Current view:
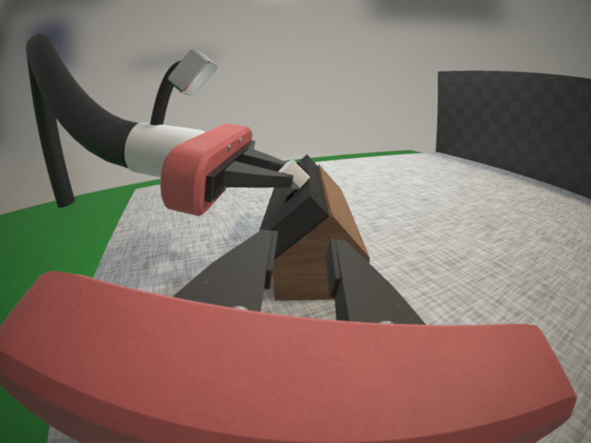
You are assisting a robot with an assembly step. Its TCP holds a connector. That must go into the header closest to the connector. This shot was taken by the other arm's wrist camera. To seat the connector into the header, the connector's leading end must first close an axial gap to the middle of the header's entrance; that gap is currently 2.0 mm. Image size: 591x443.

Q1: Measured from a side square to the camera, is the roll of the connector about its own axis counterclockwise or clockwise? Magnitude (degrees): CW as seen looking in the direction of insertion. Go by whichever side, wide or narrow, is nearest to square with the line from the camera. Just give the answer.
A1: counterclockwise, 15°

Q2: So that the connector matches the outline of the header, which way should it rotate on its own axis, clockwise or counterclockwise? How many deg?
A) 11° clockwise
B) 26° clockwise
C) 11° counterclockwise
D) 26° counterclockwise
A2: B

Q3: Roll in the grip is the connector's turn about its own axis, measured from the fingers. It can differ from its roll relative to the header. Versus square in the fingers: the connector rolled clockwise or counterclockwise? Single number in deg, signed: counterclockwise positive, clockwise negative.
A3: 31

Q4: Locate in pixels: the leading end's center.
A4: [301, 183]

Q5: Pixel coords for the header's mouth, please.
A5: [290, 195]

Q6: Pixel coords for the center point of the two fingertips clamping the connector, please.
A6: [294, 176]

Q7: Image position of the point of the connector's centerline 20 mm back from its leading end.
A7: [286, 168]

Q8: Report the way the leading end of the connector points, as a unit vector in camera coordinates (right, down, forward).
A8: [0.69, 0.66, 0.28]

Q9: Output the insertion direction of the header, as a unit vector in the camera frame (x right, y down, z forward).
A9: [0.67, 0.69, 0.27]

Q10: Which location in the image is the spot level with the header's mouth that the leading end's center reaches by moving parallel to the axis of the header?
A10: [302, 184]

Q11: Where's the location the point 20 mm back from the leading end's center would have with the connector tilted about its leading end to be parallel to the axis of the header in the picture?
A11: [286, 167]

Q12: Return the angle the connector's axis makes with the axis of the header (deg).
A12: 2°
